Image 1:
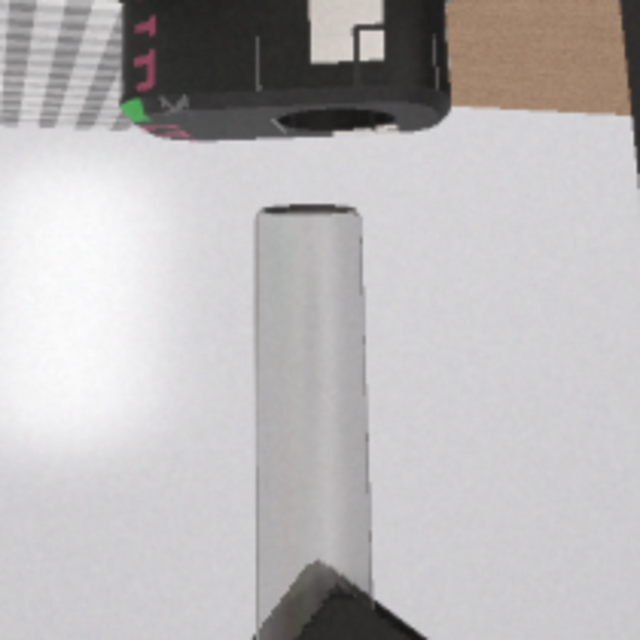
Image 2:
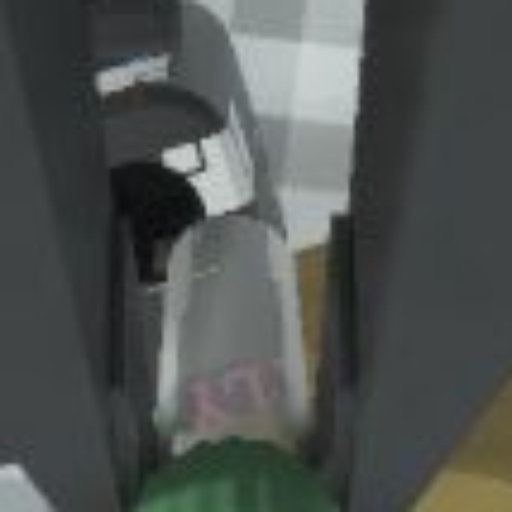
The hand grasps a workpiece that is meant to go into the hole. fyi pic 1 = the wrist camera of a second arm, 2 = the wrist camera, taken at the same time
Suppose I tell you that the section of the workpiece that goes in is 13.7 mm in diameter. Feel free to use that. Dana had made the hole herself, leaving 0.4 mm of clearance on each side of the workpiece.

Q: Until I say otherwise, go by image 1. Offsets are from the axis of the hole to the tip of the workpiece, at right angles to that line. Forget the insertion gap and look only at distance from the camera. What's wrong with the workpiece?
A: Too far from the camera.
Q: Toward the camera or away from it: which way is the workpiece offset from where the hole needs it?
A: Away
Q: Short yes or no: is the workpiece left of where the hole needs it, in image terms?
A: Yes
